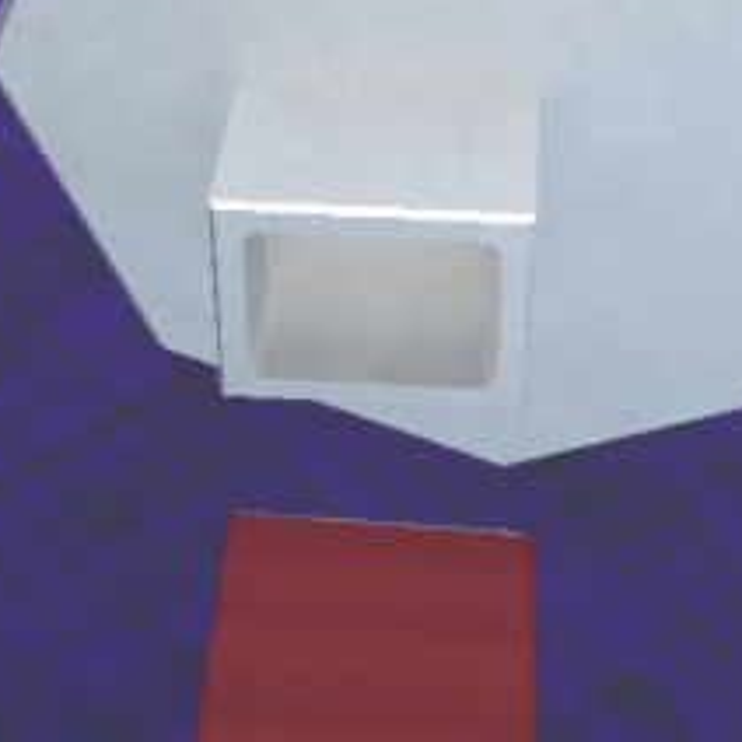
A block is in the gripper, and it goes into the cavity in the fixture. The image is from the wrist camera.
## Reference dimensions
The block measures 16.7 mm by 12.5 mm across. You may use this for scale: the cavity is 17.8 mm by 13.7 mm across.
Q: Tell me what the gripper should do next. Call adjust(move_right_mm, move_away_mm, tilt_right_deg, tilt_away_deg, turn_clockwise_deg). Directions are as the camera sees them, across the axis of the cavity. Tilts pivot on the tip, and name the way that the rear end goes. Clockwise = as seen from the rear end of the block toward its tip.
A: adjust(-2.2, 7.5, -2, -2, -4)
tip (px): (375, 587)
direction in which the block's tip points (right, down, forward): [0.03, -0.54, 0.84]
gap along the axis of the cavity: 29.7 mm
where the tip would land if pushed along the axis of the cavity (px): (412, 234)
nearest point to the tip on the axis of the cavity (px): (327, 670)
